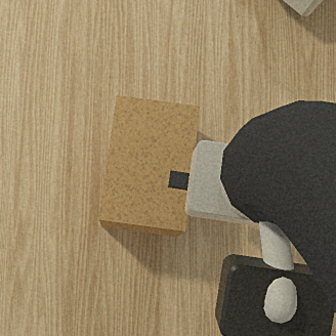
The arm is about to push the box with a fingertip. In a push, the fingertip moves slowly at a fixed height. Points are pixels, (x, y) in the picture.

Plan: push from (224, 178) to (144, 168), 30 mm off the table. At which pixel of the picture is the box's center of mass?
(148, 169)

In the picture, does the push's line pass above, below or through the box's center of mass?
Through it

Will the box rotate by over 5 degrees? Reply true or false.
false
